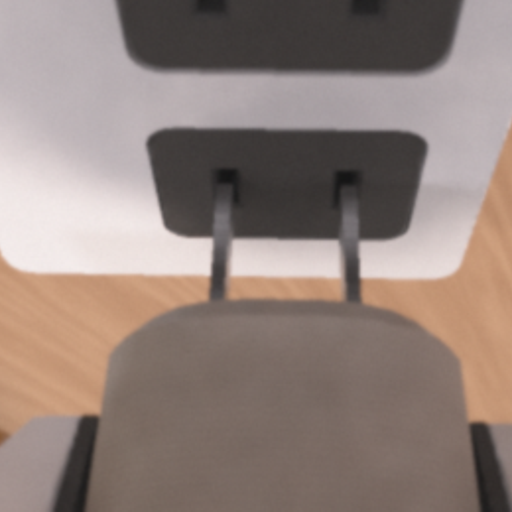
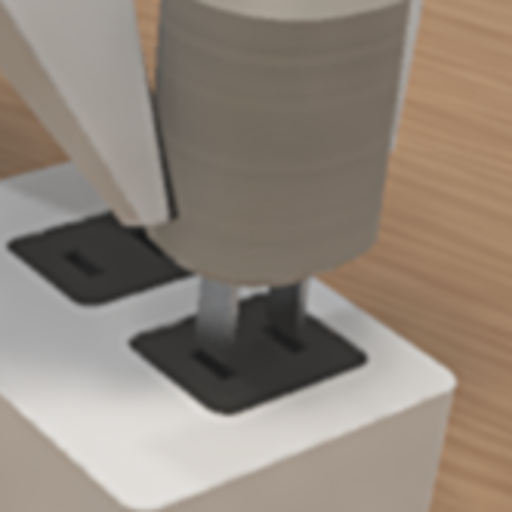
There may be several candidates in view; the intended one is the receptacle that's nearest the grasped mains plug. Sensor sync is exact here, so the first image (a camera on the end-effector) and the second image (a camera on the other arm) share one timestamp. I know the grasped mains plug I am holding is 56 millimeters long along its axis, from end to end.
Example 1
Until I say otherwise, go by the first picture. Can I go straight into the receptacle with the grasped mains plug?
Yes. It's lined up and straight, so guide it straight in.
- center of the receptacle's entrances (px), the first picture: (286,189)
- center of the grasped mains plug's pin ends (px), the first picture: (286,197)
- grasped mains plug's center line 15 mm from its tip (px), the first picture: (284,338)
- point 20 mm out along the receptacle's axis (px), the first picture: (283,381)
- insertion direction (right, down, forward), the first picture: [0.02, -0.75, 0.66]
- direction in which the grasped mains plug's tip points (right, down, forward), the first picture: [0.02, -0.75, 0.66]
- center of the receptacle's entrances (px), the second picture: (248,350)
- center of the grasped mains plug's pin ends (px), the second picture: (248,341)
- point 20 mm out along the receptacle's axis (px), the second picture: (264,222)
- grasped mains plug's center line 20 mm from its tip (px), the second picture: (263,213)
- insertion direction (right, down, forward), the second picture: [-0.03, 0.85, 0.53]
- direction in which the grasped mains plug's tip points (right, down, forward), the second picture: [-0.03, 0.85, 0.53]
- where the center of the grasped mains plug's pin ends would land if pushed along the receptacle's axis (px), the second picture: (247,348)
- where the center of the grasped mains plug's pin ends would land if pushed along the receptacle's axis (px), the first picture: (286,187)
